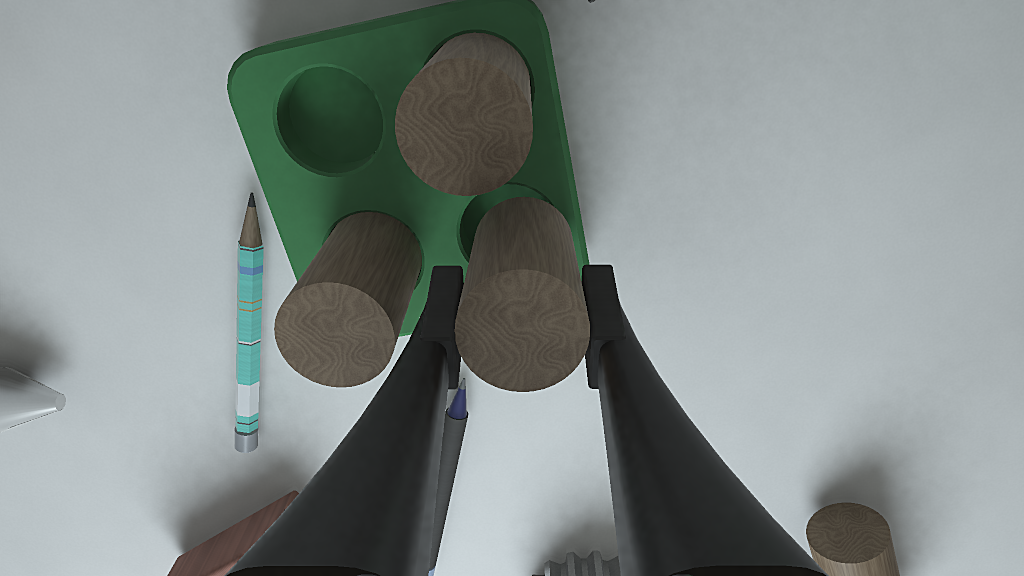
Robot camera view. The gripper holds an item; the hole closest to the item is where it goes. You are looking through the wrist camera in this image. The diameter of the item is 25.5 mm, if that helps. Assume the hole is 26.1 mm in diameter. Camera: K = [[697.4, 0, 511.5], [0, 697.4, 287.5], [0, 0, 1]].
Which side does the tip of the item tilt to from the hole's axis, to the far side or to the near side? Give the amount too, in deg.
Far side, 4 deg
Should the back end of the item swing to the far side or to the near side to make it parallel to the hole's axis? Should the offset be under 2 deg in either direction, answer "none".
Far side
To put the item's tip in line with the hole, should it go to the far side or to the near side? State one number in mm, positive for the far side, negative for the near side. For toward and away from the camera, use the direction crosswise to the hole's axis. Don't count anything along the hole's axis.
-2.0
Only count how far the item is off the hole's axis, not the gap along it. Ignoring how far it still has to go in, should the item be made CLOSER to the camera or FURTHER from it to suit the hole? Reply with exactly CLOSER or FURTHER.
CLOSER
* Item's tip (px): (523, 244)
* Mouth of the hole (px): (509, 233)
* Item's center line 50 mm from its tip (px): (522, 326)
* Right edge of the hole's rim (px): (558, 234)
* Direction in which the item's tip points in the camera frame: [0.02, -0.37, 0.93]
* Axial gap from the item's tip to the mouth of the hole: 3.1 mm
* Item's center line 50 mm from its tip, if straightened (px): (524, 340)
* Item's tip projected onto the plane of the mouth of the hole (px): (523, 240)
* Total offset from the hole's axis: 4.3 mm
